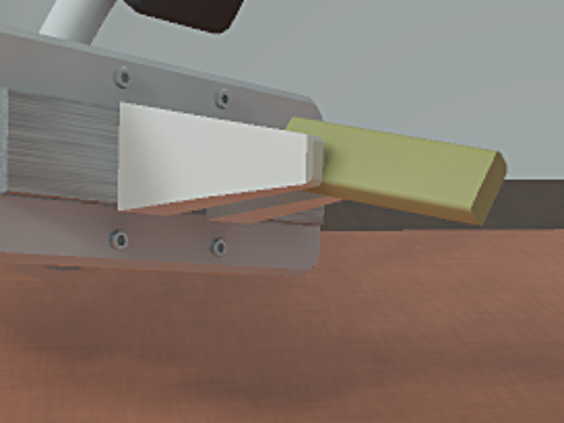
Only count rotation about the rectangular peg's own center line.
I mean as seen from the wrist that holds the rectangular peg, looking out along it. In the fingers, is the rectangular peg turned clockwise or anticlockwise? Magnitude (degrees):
31° anticlockwise

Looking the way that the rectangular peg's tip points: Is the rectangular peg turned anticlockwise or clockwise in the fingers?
anticlockwise
